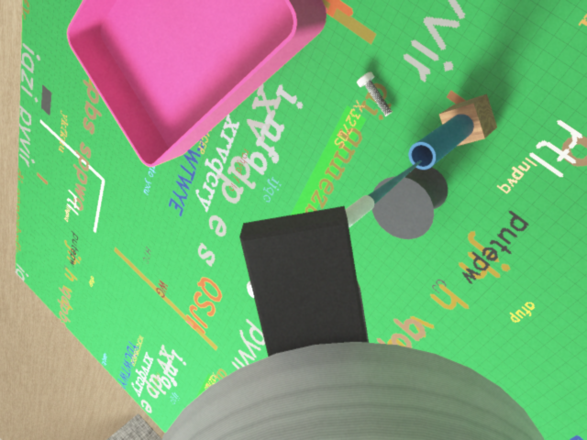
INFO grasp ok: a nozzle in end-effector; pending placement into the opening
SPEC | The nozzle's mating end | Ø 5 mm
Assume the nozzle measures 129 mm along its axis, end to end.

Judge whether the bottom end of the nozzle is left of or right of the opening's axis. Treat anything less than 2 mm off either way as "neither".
right
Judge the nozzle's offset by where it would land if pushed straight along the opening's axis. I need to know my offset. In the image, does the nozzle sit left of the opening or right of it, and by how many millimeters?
Right of it, 2.9 mm
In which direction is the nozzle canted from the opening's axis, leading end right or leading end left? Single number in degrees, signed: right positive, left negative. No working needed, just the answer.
0
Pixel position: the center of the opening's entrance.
(422, 155)
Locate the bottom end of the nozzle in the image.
(420, 161)
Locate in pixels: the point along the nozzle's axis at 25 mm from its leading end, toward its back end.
(398, 178)
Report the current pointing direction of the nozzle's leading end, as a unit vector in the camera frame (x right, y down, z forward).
[0.57, -0.39, 0.73]
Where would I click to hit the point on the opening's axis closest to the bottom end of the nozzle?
(414, 161)
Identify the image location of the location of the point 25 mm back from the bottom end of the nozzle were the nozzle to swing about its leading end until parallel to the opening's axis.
(398, 178)
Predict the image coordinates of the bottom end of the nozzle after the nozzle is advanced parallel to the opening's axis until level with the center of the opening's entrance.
(427, 155)
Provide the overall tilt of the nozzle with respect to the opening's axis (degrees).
0
